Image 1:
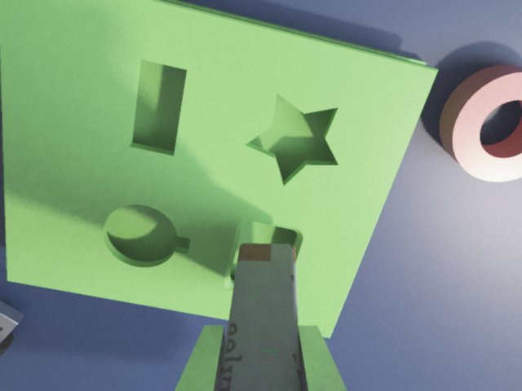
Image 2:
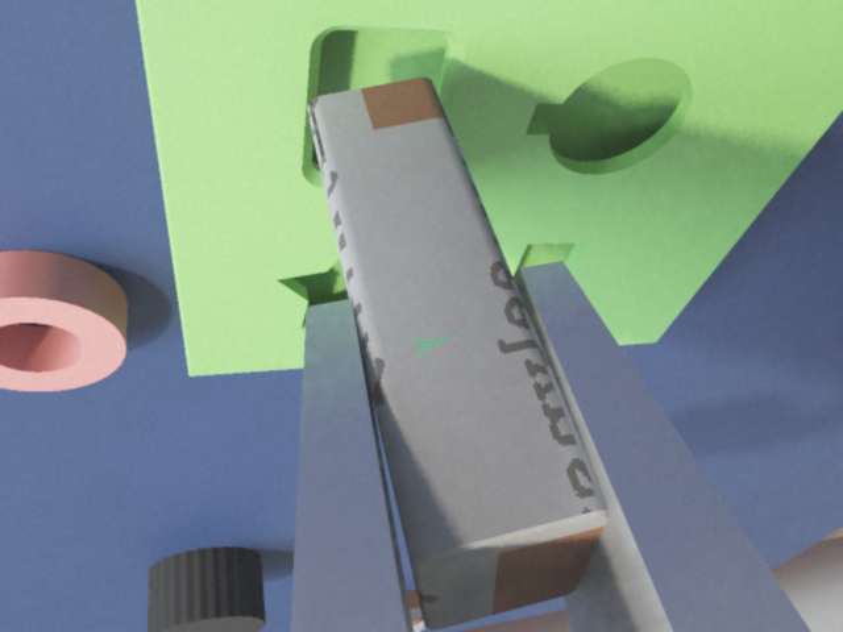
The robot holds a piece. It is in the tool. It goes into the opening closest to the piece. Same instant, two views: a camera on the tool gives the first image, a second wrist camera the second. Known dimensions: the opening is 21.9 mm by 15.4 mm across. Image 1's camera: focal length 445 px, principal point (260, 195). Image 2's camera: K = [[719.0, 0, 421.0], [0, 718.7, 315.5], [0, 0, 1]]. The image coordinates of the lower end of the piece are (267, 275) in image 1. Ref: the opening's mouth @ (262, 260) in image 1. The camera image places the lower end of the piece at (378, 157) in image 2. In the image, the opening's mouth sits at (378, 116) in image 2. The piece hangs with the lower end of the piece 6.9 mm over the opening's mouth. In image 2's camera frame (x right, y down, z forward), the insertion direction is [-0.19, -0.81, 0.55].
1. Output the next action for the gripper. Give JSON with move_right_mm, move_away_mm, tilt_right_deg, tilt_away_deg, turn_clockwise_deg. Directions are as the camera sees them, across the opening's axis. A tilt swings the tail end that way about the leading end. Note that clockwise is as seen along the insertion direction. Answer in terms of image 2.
{"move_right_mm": 1.2, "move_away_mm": -0.2, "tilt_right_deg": -3, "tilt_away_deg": 2, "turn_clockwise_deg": 13}
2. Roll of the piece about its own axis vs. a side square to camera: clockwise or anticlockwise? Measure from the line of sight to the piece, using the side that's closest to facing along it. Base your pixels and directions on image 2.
Clockwise
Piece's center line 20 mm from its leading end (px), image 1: (264, 332)
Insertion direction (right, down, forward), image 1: [0.00, -0.45, 0.89]
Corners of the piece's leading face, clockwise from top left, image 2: (304, 97), (433, 72), (438, 206), (333, 228)
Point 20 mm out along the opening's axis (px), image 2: (408, 236)
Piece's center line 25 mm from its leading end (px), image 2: (428, 320)
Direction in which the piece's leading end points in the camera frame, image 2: [-0.23, -0.78, 0.58]
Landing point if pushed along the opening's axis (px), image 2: (369, 119)
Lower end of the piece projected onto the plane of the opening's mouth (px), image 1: (266, 259)
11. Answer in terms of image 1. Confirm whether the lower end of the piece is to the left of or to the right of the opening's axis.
Right
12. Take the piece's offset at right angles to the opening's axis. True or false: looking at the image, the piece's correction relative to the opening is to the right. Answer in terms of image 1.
False
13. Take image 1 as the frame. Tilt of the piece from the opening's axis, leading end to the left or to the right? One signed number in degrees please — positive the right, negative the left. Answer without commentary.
2
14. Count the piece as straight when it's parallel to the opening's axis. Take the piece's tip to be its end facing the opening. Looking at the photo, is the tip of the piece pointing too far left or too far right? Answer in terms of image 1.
It's pointing too far right.
